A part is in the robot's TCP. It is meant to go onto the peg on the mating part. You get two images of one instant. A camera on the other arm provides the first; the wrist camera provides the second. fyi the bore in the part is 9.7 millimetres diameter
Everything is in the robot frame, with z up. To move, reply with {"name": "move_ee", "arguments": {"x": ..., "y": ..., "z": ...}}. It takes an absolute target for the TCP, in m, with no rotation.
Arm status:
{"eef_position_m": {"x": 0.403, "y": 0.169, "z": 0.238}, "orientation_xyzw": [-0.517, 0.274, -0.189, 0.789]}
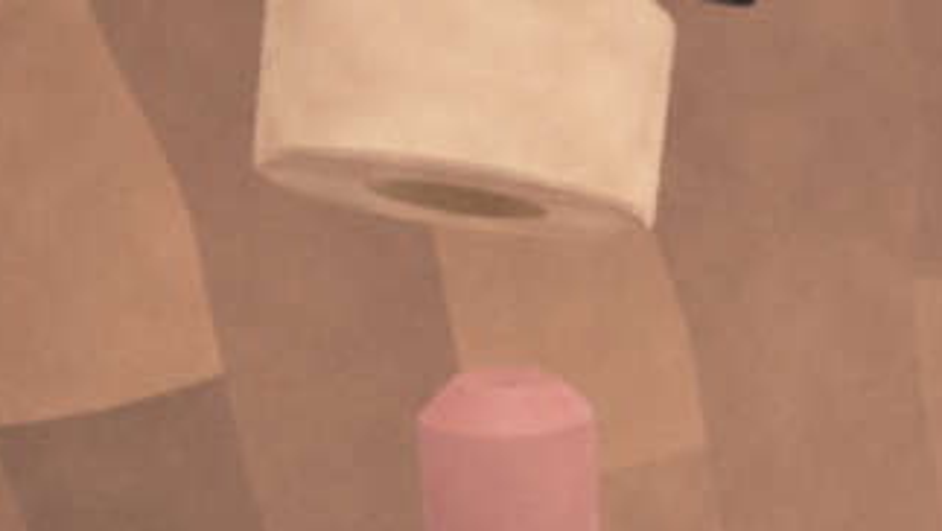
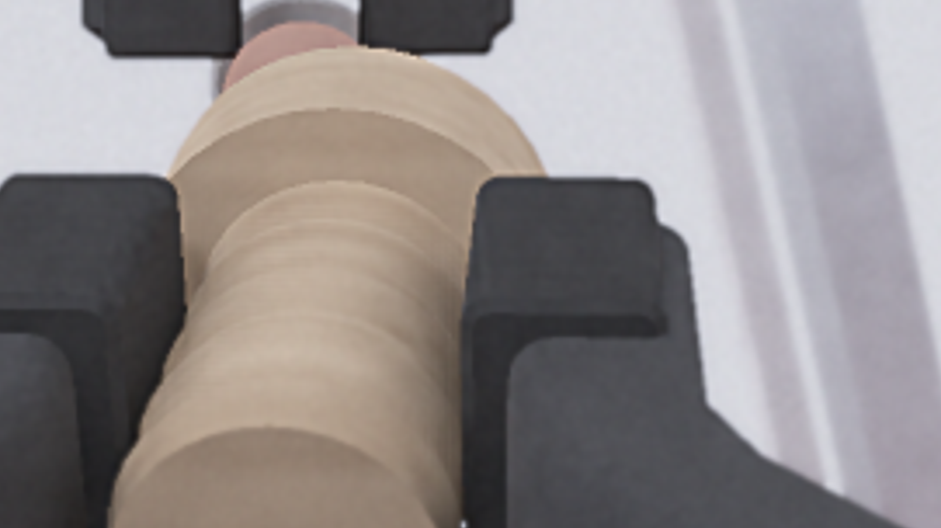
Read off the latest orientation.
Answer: [-0.517, 0.274, -0.189, 0.789]

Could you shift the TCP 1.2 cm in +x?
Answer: {"name": "move_ee", "arguments": {"x": 0.415, "y": 0.169, "z": 0.238}}
